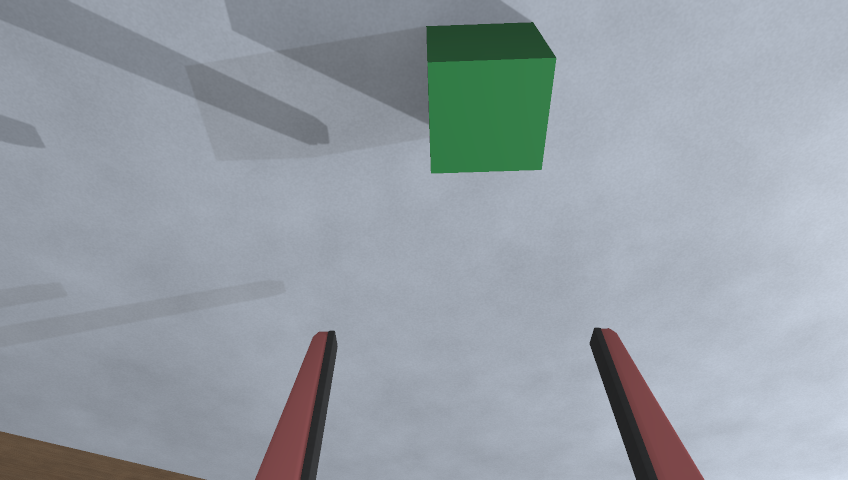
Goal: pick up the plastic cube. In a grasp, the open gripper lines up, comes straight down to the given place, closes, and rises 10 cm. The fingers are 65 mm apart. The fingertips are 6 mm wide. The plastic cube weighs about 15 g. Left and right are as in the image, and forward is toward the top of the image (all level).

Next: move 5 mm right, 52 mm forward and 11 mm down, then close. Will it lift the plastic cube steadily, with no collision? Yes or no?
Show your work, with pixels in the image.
Open fingertips: (342, 131) and (654, 128)
Their height above the table: 29 mm
Way in: clear.
Between the pads: nothing. They close 4 mm short of it.
Answer: No

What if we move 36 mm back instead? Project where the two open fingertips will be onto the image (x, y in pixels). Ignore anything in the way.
(348, 416) and (564, 413)

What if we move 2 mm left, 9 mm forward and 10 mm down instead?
(332, 285) and (581, 283)

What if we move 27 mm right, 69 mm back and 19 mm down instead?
(436, 420) and (611, 418)
